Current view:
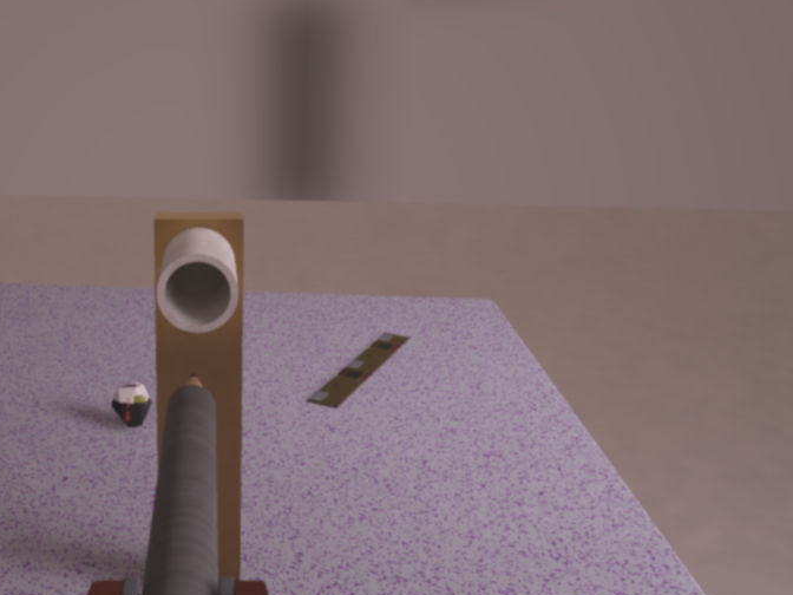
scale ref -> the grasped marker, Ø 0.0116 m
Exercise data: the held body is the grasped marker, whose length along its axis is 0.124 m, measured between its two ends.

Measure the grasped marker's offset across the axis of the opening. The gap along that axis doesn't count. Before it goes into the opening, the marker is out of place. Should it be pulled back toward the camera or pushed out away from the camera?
Pulled back
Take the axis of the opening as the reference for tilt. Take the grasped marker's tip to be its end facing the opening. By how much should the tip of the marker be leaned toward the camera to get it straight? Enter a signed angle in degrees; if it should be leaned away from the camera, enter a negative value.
2.3°
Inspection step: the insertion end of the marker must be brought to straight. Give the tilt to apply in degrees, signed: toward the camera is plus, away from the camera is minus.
2.3°
